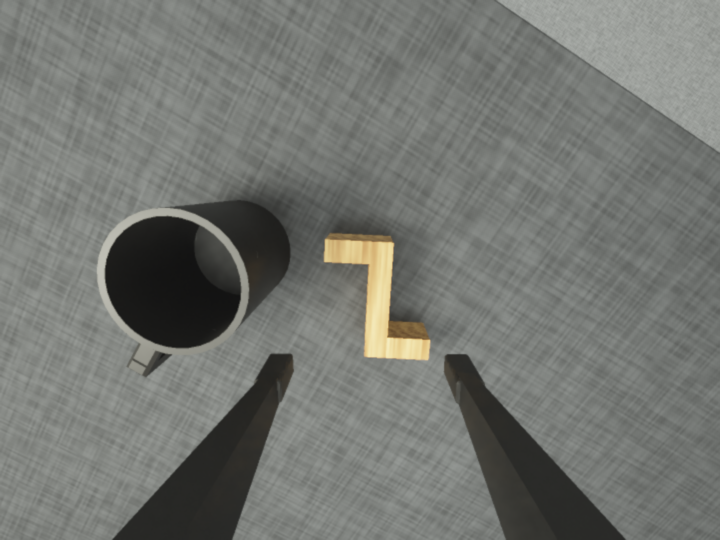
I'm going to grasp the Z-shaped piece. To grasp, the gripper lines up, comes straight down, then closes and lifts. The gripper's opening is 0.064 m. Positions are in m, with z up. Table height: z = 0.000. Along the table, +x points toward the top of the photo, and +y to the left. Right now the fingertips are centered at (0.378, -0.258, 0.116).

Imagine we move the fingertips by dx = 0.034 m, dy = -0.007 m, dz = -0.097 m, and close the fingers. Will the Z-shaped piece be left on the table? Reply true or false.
true
